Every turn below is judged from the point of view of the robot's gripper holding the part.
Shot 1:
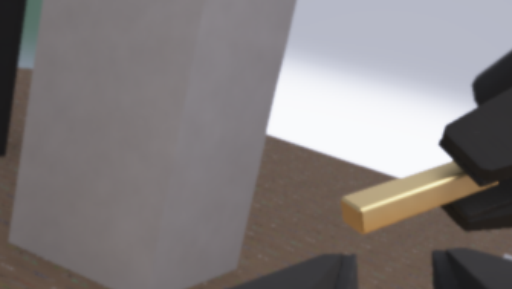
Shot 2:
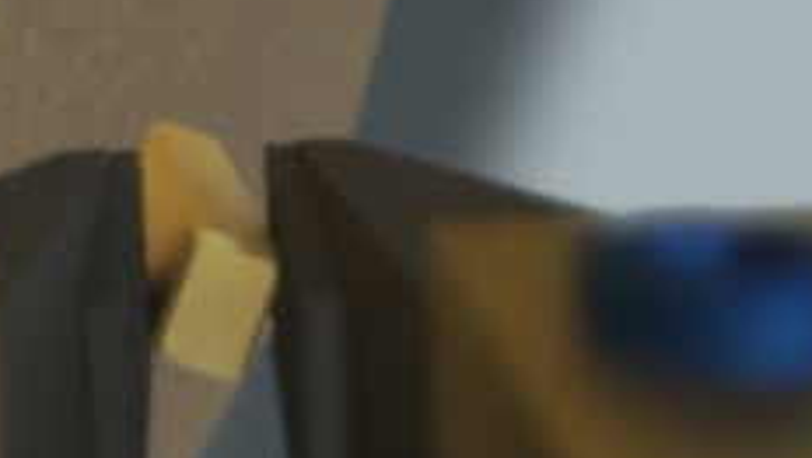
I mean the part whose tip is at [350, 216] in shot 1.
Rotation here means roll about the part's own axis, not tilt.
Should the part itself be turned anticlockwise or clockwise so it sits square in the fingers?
anticlockwise
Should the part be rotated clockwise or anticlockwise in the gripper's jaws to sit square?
anticlockwise
